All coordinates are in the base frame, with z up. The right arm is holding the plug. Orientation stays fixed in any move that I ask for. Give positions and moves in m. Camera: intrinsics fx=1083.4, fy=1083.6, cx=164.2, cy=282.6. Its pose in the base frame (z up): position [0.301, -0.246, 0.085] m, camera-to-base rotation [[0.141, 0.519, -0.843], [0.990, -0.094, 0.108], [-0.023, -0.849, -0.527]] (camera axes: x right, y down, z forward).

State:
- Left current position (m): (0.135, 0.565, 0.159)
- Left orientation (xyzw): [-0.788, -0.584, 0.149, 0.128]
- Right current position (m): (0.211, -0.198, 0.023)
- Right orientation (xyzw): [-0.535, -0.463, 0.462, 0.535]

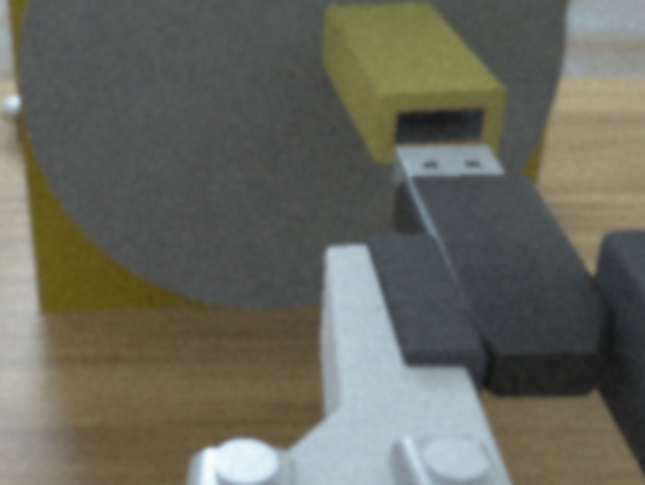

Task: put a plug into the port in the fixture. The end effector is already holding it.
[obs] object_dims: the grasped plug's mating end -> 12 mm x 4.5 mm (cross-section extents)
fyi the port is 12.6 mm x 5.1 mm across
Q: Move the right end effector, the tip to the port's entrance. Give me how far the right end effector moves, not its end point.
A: (-0.013, 0.005, -0.001)

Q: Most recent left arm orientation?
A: [-0.788, -0.584, 0.149, 0.128]
